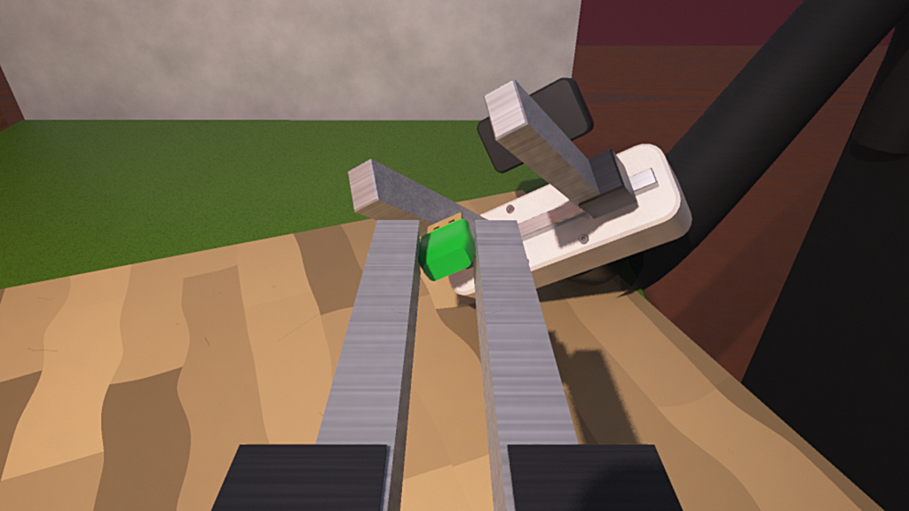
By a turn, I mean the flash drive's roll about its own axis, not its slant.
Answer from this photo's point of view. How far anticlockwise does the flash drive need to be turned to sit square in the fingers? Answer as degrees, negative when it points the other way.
-25
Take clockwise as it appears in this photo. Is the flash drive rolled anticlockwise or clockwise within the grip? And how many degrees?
Anticlockwise, 25°
